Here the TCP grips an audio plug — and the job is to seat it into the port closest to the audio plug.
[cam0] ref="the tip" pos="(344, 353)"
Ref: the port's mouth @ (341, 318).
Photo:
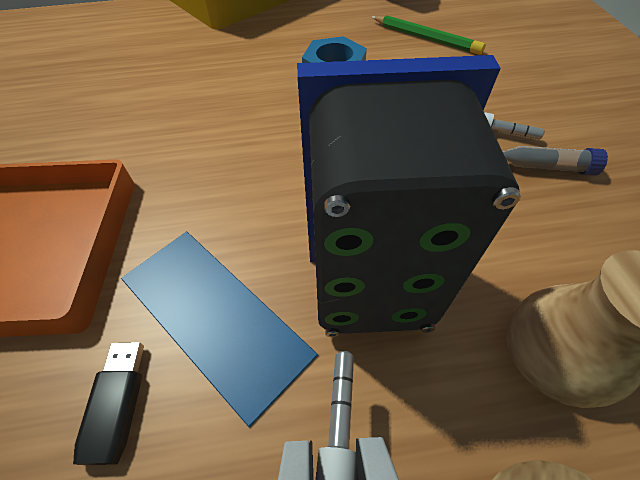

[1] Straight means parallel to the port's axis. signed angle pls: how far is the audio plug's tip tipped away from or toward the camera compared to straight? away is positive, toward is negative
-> +5°
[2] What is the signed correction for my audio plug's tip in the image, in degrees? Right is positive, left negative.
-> -8°
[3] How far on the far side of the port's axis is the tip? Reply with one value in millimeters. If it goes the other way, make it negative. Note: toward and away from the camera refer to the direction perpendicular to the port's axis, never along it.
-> -7.1
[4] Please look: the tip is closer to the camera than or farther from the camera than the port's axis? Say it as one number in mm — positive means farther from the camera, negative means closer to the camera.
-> -7.1
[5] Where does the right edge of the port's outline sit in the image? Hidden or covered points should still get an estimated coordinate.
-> (351, 318)
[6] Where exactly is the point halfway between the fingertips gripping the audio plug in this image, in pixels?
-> (334, 462)
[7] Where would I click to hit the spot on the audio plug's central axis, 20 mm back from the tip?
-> (340, 415)
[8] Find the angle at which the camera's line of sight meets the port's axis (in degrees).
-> 67
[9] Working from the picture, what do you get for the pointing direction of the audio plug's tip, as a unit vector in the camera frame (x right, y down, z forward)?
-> [0.11, -0.78, 0.61]
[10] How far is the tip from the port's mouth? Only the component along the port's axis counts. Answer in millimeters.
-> 15.6 mm
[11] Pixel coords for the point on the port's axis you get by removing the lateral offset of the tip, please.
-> (345, 359)
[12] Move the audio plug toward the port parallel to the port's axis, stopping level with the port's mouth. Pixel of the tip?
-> (341, 311)
